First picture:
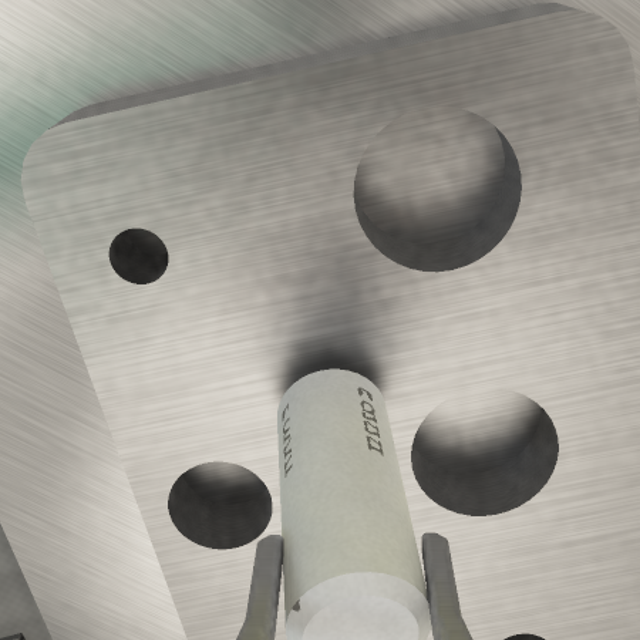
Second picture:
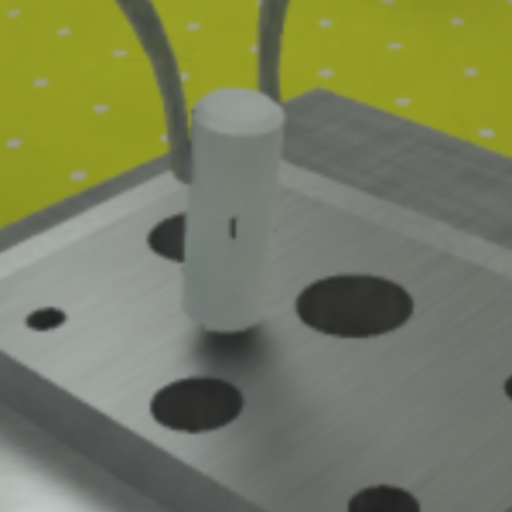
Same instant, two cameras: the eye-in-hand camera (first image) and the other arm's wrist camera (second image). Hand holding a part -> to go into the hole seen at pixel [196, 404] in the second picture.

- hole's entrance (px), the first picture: (220, 506)
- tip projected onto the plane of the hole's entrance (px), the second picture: (224, 324)
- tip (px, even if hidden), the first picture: (331, 409)
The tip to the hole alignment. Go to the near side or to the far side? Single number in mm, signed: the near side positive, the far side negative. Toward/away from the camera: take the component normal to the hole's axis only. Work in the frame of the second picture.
+29
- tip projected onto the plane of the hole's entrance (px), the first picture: (331, 401)
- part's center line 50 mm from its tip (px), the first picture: (359, 626)
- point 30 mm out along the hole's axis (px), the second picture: (186, 280)
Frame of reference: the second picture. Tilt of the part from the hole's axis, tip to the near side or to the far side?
far side
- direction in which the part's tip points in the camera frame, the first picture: [-0.10, -0.51, 0.86]
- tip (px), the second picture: (223, 312)
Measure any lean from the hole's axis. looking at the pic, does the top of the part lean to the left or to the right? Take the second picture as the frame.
right
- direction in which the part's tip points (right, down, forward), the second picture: [-0.05, 0.79, 0.61]
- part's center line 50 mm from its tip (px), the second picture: (238, 113)
